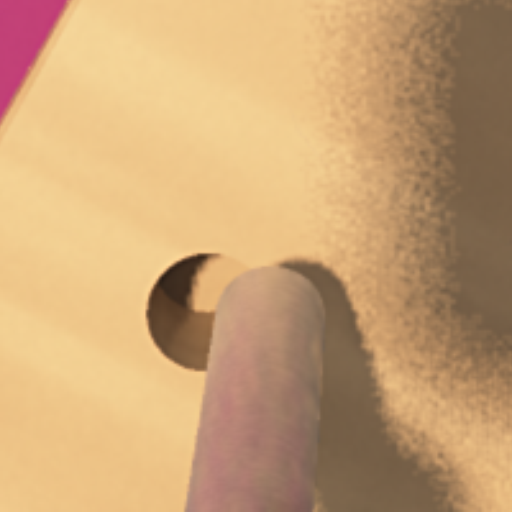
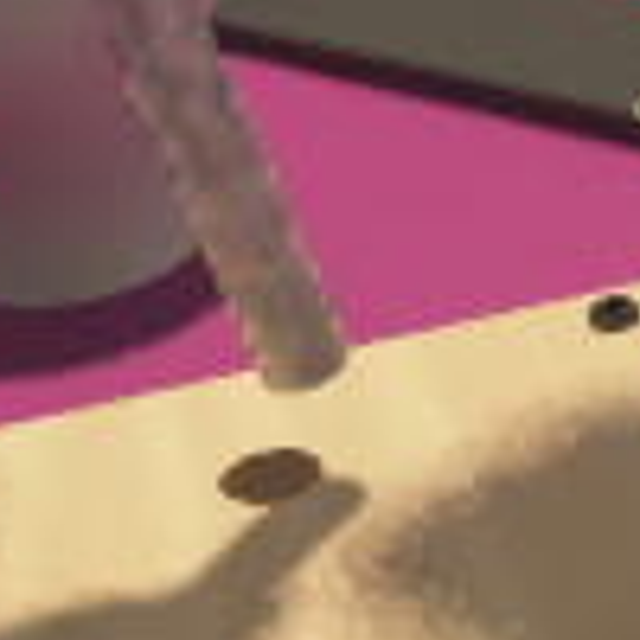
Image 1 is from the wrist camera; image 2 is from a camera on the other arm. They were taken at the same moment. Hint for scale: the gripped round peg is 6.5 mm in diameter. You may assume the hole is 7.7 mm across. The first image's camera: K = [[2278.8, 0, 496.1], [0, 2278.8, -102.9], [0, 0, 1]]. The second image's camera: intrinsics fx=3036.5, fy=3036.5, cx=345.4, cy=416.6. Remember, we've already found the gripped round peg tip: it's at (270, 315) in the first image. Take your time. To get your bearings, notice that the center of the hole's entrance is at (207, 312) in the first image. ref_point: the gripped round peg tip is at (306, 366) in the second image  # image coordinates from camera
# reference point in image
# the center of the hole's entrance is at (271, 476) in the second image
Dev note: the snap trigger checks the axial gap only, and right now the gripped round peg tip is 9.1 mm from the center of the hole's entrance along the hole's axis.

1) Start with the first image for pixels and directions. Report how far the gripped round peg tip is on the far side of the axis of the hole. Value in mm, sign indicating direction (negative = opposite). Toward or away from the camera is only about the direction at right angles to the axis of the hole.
-2
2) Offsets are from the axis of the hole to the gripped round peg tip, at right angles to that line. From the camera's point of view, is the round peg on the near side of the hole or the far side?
The near side.
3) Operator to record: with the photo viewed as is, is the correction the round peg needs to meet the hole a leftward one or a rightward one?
Leftward
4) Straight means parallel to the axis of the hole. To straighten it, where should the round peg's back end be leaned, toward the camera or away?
It should be leaned toward the camera.
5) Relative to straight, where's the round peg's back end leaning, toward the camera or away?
It's leaning away from the camera.
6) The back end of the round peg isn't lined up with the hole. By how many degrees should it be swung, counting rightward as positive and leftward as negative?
+5°
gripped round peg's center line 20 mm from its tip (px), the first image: (251, 495)
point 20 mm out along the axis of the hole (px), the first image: (207, 412)
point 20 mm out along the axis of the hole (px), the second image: (220, 226)
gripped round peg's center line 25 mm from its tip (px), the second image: (170, 62)
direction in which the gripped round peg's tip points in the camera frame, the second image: [0.35, 0.79, 0.51]
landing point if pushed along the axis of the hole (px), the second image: (327, 478)
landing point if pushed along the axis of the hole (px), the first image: (266, 276)
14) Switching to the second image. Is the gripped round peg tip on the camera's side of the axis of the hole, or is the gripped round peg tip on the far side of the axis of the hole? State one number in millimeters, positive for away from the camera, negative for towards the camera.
-2
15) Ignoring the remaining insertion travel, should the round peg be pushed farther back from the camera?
Yes.
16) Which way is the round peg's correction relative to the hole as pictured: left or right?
Left
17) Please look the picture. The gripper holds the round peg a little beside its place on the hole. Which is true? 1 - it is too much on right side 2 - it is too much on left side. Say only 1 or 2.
1
